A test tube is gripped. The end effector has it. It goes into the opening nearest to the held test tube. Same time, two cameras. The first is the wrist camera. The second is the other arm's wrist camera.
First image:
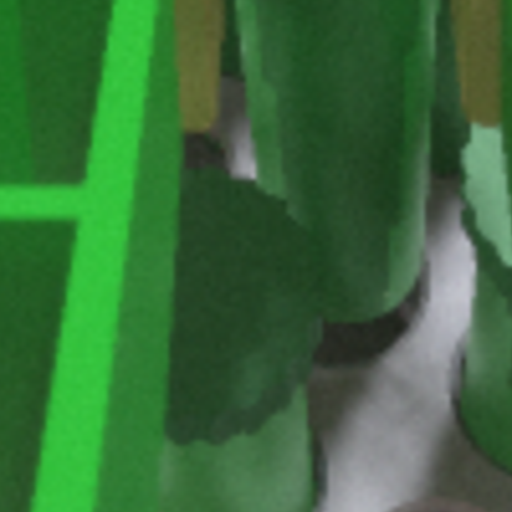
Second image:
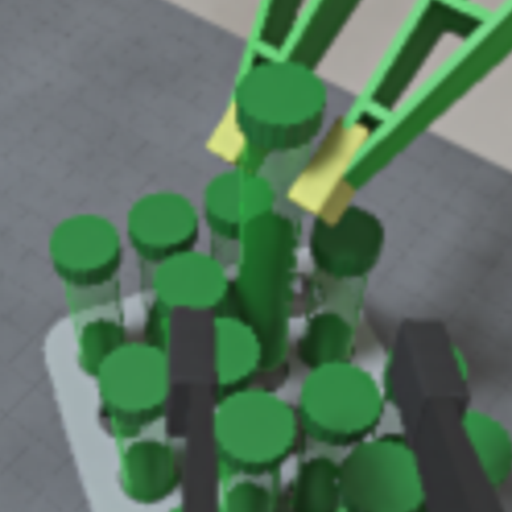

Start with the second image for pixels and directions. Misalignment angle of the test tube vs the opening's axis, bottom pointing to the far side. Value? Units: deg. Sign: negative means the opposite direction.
0

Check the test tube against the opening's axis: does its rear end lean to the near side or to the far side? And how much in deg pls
0°

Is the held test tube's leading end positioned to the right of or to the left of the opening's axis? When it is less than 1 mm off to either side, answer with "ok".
ok
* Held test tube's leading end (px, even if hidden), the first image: (344, 246)
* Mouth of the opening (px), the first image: (340, 278)
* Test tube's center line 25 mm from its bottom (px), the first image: (341, 160)
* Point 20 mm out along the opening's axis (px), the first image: (337, 216)
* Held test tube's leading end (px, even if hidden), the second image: (260, 352)
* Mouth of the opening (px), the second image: (260, 369)
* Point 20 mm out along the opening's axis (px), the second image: (262, 338)
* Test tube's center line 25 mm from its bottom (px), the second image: (263, 310)
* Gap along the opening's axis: 10.6 mm
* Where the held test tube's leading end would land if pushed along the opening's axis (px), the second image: (258, 368)
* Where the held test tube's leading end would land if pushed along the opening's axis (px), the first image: (345, 278)
